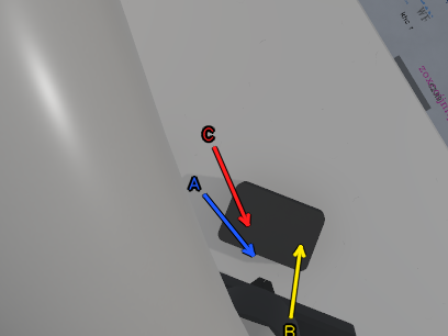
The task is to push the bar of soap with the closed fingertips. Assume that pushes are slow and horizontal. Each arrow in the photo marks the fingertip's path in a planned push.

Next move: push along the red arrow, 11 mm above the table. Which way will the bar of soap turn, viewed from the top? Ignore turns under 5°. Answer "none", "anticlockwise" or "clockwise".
anticlockwise
